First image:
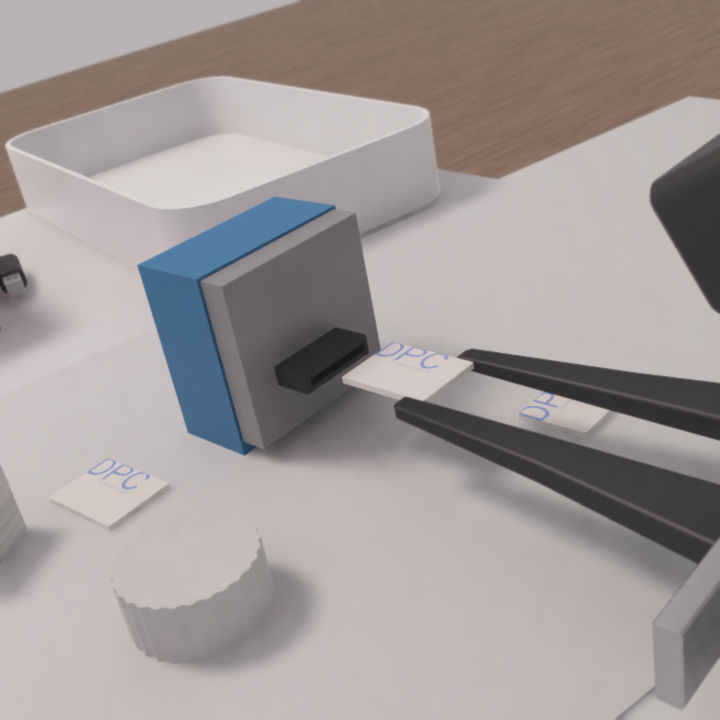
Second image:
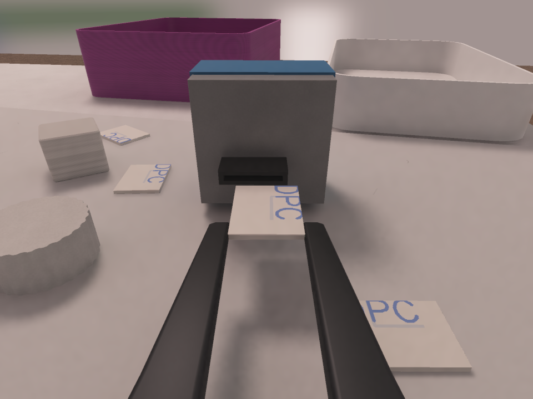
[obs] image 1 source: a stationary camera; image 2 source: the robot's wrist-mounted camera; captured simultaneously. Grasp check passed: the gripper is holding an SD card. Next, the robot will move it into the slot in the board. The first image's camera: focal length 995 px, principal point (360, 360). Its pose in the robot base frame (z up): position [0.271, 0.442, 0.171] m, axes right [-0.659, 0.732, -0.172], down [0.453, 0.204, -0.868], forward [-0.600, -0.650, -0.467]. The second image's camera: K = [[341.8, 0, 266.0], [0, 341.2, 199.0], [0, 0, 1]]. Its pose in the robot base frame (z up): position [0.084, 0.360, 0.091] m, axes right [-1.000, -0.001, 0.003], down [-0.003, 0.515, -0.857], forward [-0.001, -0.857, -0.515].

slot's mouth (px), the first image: (338, 364)
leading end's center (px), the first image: (368, 361)
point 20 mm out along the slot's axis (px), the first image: (386, 378)
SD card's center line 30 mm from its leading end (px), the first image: (444, 382)
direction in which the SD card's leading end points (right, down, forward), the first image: [-0.73, -0.20, 0.65]
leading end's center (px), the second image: (266, 187)
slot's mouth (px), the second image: (253, 178)
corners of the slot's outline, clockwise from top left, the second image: (223, 175), (283, 175), (282, 181), (223, 180)
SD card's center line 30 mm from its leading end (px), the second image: (266, 233)
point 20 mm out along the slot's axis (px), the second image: (251, 203)
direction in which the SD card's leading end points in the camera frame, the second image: [0.00, -0.51, 0.86]
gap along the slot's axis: 7 mm
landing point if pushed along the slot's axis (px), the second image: (266, 178)
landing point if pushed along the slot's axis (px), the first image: (350, 356)
